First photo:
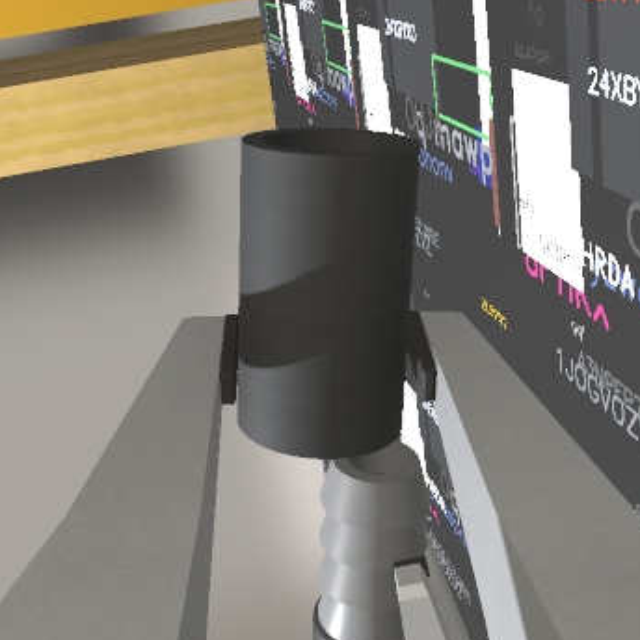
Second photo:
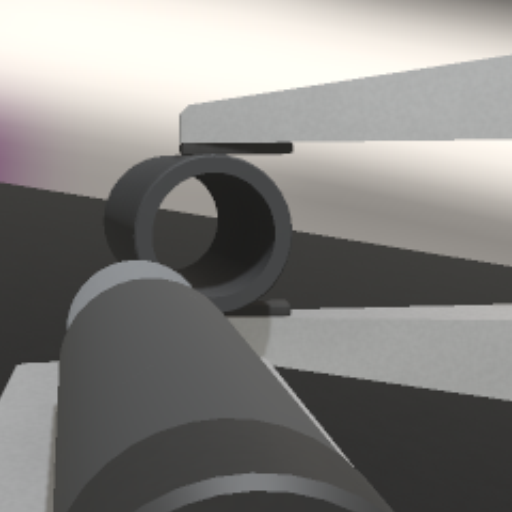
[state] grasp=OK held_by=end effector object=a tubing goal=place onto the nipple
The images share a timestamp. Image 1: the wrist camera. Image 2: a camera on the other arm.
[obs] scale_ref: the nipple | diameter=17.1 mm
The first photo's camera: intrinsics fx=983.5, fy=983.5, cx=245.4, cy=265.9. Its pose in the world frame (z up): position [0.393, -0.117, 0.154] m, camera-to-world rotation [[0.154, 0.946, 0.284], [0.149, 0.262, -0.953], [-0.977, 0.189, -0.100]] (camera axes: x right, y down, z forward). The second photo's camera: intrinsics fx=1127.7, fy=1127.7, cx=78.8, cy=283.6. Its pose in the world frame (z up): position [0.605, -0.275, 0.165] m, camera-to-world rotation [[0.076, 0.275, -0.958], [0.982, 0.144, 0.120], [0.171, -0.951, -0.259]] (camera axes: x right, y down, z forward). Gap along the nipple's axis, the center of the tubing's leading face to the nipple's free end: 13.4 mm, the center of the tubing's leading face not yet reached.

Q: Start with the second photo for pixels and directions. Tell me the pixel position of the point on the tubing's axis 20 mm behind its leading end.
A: (187, 226)
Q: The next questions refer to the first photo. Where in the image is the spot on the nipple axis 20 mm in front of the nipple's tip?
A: (380, 340)
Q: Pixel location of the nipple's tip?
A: (376, 459)
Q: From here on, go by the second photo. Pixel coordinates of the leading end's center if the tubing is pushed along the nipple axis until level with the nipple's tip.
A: (227, 245)
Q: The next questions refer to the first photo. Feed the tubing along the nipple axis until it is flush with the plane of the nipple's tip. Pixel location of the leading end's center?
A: (317, 504)
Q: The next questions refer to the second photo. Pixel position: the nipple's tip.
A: (133, 319)
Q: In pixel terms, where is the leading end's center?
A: (214, 235)
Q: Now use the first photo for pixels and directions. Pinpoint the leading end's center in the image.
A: (319, 422)
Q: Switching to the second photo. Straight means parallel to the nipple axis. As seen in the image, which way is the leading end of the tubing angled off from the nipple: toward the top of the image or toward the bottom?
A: top
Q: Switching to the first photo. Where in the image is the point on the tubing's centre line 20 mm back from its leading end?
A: (324, 283)
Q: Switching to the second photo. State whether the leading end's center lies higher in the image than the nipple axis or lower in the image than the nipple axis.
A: higher
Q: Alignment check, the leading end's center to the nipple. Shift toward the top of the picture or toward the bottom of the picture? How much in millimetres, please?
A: 9.7 mm down
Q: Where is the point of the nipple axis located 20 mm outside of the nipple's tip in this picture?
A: (125, 296)
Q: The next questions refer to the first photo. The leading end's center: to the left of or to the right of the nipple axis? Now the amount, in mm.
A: 8.4 mm left
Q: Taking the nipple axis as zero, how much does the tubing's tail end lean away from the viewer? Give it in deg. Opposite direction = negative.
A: 4.6
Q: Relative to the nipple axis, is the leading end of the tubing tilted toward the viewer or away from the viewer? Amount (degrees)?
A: 4.6° toward
